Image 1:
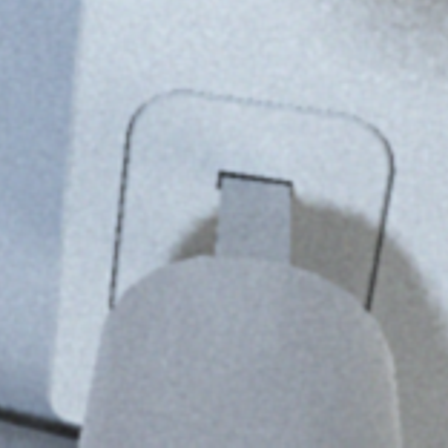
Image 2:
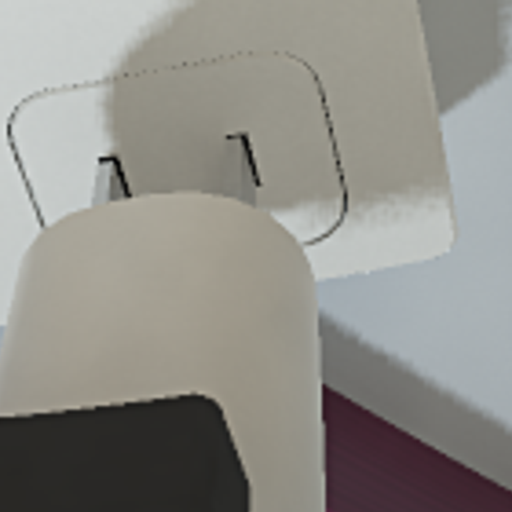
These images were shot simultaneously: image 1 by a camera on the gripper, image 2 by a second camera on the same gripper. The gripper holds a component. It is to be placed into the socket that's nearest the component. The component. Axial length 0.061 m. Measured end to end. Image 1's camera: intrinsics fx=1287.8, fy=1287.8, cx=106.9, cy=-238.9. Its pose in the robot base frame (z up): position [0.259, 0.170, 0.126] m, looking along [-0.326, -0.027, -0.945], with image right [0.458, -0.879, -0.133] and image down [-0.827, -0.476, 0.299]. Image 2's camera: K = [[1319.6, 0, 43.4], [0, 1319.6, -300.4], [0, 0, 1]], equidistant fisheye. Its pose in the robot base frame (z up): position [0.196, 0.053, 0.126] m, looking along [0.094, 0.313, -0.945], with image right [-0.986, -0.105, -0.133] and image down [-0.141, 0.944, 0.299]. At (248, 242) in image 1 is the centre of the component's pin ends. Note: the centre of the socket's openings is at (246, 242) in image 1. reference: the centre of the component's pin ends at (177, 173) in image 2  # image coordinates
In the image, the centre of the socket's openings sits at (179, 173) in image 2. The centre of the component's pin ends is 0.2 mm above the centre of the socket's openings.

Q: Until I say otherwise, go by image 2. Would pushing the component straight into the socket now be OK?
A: Yes. It's lined up and straight, so slide it straight in.

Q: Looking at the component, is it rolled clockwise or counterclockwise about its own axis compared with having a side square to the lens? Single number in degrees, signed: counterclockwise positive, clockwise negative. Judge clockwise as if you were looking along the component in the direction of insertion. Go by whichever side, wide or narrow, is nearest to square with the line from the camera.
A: +18.4
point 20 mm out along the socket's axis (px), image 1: (239, 405)
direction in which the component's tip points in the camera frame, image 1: [0.13, -0.30, 0.95]
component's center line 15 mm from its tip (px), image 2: (169, 275)
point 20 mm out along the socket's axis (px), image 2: (168, 313)
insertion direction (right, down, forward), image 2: [0.13, -0.30, 0.95]
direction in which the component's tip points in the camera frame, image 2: [0.13, -0.30, 0.95]
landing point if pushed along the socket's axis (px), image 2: (177, 172)
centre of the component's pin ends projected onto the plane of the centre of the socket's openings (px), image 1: (248, 240)
